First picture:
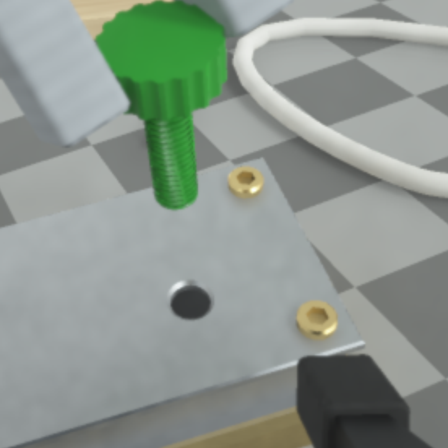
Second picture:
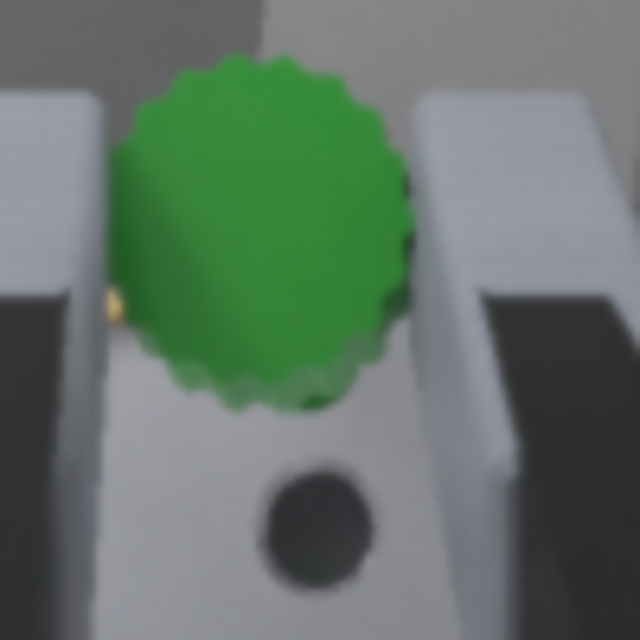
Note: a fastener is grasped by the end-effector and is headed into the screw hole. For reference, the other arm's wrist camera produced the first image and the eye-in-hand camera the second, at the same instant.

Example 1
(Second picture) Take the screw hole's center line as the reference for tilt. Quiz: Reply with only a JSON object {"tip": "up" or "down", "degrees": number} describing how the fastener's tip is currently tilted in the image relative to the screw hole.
{"tip": "up", "degrees": 2}
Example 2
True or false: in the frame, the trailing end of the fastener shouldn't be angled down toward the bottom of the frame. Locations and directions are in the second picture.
True
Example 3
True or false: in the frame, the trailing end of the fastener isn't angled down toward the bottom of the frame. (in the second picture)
False
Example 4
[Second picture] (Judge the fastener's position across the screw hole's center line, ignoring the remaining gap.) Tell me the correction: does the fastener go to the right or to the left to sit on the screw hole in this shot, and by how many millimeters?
To the left, 2.8 millimeters
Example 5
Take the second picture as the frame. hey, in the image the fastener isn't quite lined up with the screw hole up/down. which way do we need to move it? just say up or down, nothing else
down
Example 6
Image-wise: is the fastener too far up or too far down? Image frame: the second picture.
Too far up
